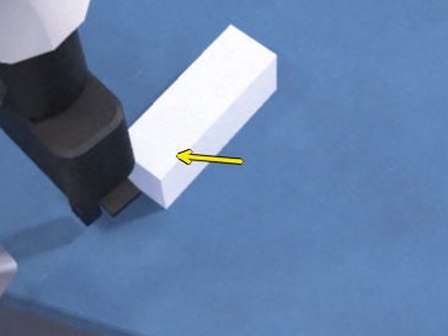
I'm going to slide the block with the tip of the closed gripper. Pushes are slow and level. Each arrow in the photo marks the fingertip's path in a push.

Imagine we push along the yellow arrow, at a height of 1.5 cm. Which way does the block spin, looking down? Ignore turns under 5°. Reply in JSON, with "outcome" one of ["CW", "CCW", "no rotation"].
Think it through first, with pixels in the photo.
The push goes from [240, 161] to [179, 156].
In the photo, it goes mostly left.
The center of mass is at [199, 115]. Projected to the push's height, it's at [199, 120].
The push's line passes below the center of mass.
Pushing left, below the center of mass, turns it clockwise.
Answer: {"outcome": "CW"}
